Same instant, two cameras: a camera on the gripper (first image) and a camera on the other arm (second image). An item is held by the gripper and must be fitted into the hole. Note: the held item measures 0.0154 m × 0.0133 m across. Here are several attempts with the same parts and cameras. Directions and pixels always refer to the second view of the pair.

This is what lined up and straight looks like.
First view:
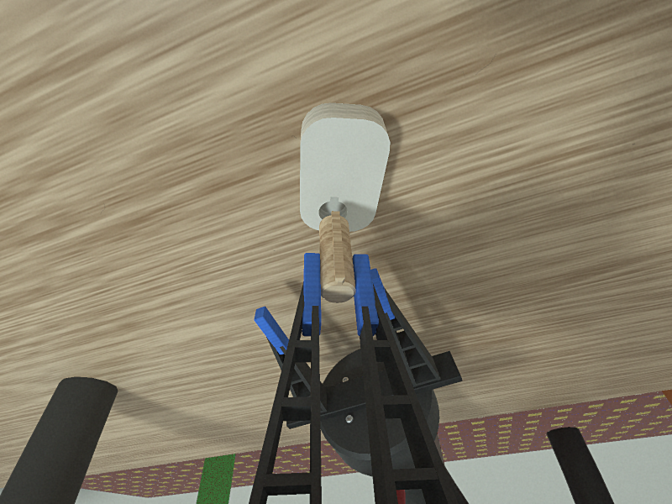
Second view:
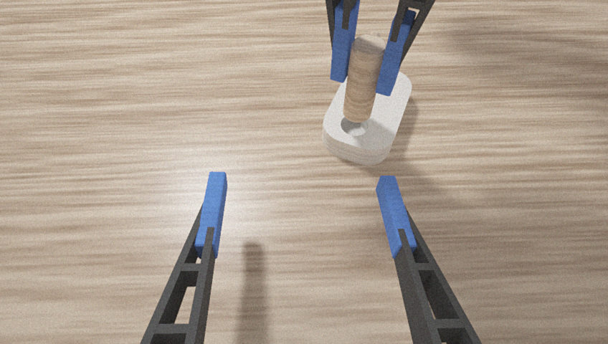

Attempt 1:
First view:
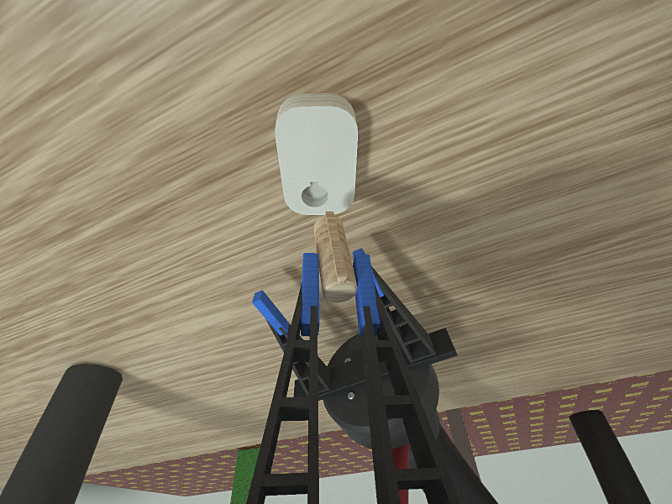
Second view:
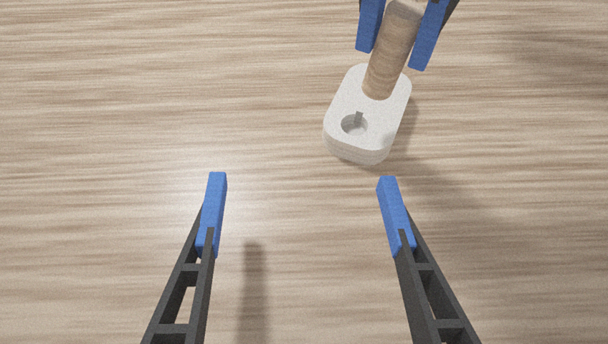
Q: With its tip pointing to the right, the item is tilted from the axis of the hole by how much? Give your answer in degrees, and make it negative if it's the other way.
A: -5
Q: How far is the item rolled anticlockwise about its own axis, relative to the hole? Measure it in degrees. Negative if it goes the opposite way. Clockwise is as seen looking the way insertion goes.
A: -5
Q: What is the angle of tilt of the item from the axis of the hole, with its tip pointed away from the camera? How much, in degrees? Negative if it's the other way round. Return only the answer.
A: 0
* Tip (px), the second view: (376, 90)
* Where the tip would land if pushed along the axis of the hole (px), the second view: (367, 125)

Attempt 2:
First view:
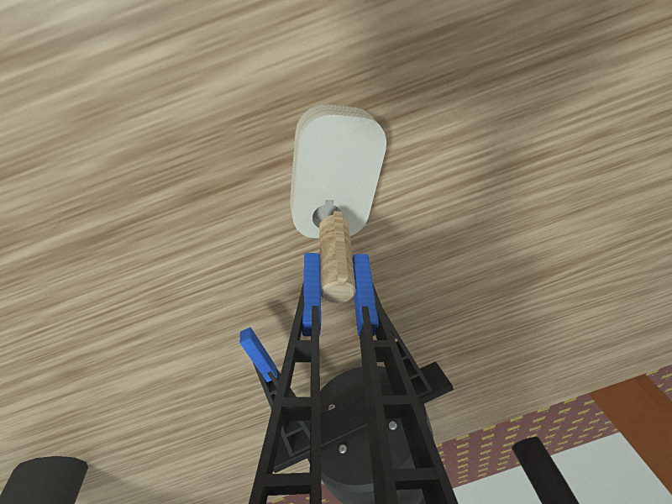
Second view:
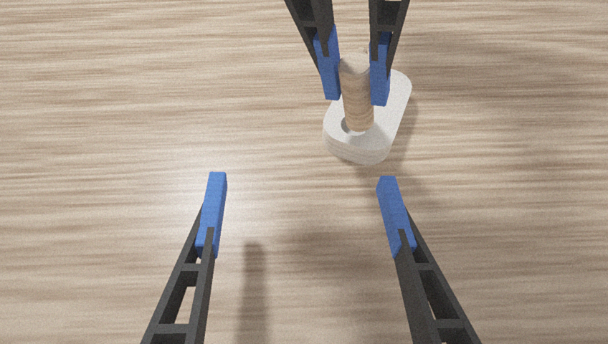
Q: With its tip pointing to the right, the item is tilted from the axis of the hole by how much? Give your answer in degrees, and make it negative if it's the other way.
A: +9
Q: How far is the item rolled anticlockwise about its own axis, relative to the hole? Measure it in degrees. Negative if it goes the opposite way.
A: -2
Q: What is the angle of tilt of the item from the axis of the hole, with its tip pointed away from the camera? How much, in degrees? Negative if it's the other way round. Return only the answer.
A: +6
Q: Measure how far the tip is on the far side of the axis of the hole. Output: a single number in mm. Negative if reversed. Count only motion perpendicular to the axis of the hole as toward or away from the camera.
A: -1.5
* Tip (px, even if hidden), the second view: (359, 121)
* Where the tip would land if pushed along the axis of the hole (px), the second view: (358, 127)

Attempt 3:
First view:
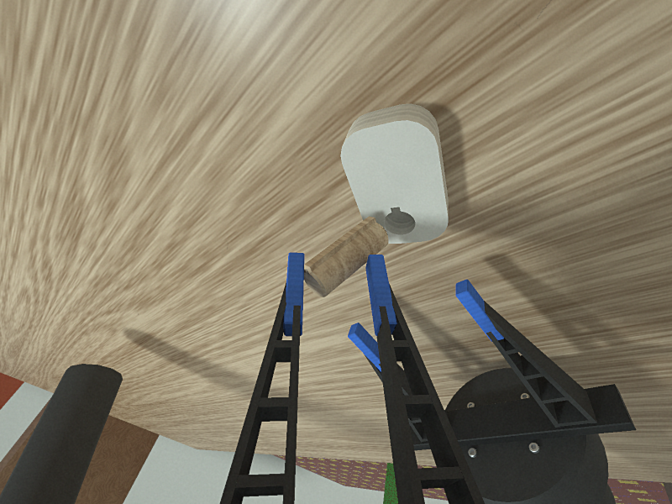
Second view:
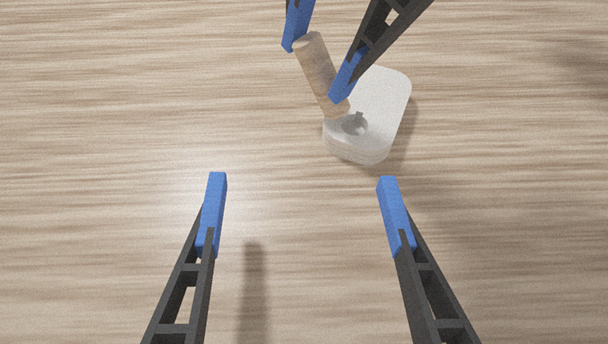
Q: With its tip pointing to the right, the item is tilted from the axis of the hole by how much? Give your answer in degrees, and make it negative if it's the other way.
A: +28
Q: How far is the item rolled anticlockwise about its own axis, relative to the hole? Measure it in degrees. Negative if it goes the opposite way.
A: +3
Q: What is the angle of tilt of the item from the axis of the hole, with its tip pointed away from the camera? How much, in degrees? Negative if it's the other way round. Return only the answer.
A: -17
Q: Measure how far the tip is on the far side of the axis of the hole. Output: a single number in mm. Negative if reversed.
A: +2.0
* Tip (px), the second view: (338, 112)
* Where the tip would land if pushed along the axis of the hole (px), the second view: (337, 119)

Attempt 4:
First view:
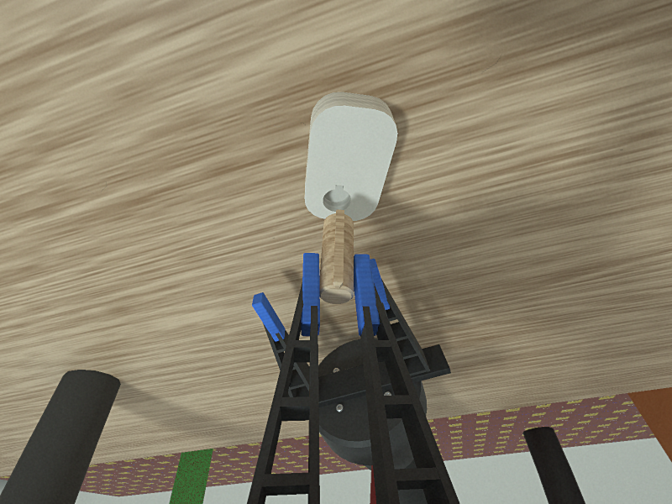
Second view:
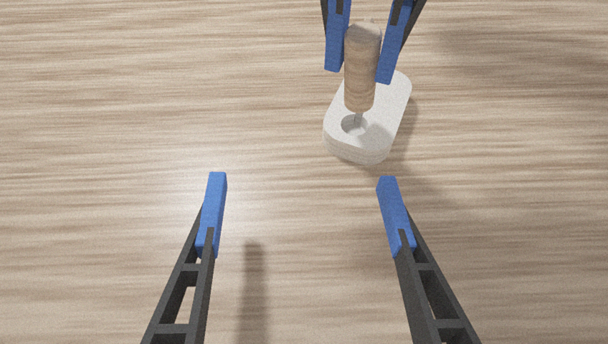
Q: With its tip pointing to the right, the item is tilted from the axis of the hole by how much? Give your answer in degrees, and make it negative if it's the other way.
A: +4
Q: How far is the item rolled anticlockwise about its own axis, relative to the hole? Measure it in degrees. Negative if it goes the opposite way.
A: +3
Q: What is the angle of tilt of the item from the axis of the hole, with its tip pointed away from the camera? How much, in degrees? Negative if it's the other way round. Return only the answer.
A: +4
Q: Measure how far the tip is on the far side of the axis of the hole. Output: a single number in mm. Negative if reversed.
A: 0.0
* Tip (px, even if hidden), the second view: (358, 102)
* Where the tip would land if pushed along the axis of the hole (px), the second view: (354, 124)
